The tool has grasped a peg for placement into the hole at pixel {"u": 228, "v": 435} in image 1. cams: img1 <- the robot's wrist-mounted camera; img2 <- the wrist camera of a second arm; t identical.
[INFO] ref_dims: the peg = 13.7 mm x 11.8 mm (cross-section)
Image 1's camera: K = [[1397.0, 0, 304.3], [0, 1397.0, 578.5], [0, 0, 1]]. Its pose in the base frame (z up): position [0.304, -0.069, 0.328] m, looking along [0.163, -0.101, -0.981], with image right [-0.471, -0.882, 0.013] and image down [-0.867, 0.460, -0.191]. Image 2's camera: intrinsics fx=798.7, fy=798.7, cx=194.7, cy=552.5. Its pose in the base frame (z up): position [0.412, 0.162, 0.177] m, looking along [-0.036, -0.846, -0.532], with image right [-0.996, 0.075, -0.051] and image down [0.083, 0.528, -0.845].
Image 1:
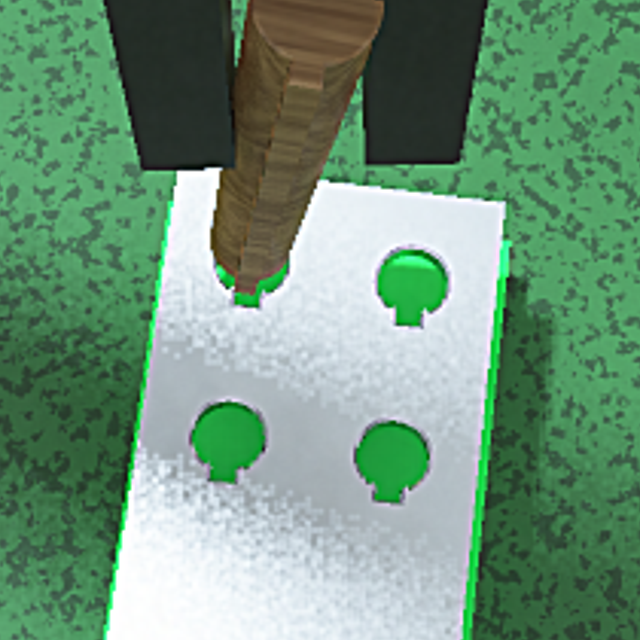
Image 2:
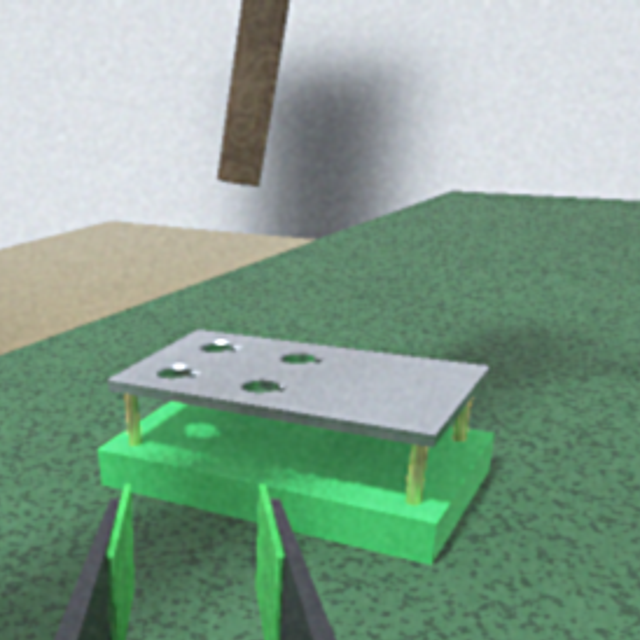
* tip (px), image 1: (251, 240)
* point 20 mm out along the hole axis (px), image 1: (223, 400)
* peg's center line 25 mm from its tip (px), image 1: (265, 187)
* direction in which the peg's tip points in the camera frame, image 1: [-0.11, 0.03, 0.99]
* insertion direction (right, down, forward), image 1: [-0.01, 0.19, 0.98]
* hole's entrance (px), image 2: (260, 385)
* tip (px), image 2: (235, 182)
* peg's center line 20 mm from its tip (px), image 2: (246, 108)
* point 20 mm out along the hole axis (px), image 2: (260, 326)
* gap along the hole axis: 62.2 mm
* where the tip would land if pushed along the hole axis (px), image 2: (239, 376)
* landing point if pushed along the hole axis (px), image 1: (259, 384)
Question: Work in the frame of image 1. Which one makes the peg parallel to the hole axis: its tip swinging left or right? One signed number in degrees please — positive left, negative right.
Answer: -5
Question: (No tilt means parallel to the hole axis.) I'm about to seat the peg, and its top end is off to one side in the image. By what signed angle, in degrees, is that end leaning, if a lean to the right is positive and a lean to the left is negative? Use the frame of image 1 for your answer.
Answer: 5°
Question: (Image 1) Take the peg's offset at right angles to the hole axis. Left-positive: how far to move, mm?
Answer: 6.7 mm
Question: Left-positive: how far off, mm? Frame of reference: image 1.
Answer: -6.7 mm
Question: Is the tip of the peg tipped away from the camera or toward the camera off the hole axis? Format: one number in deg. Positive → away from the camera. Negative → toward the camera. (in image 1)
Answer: 10
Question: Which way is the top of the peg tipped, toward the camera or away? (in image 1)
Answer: toward
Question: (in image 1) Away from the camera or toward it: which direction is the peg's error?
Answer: Away from the camera.
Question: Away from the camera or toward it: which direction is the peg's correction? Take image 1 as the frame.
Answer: Toward the camera.
